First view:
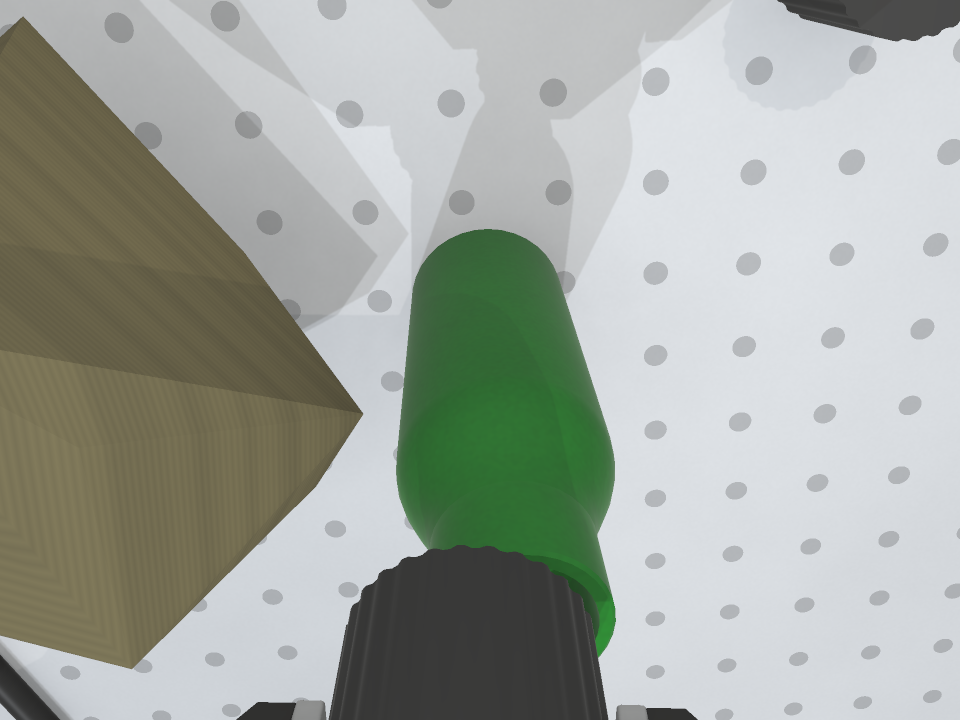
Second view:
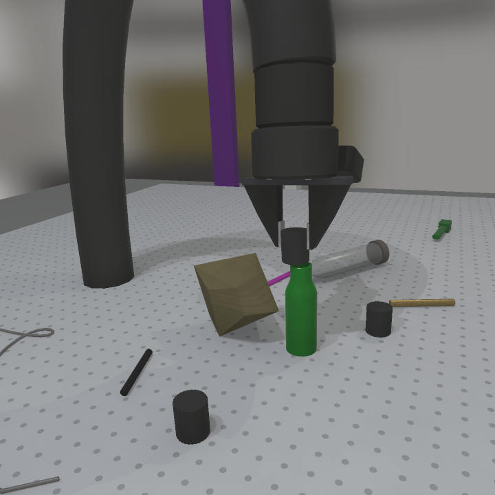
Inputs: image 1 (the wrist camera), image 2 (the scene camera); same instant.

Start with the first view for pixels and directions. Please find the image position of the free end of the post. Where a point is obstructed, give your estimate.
x=522, y=626

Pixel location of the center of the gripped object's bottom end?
x=469, y=642

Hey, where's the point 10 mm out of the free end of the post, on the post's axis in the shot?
x=531, y=710

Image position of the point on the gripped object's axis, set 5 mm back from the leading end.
x=469, y=685

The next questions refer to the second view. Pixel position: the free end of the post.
x=301, y=264

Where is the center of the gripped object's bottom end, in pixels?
x=295, y=260

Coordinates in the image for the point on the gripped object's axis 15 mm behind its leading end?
x=295, y=243

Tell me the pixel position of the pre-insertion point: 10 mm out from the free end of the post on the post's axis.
x=300, y=253

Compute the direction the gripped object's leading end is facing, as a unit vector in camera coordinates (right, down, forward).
[0.07, 0.95, 0.30]

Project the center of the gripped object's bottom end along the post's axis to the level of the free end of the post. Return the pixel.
x=295, y=263

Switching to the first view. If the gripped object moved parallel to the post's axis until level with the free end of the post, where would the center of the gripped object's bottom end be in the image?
x=468, y=622

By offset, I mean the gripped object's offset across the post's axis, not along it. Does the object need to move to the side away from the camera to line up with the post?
Yes

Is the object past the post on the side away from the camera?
No

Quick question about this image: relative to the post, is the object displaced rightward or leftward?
It's displaced leftward.

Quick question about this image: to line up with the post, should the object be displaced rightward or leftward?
It should be displaced rightward.

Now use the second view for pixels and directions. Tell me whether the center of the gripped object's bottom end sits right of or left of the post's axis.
Left

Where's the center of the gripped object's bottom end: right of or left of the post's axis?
Left
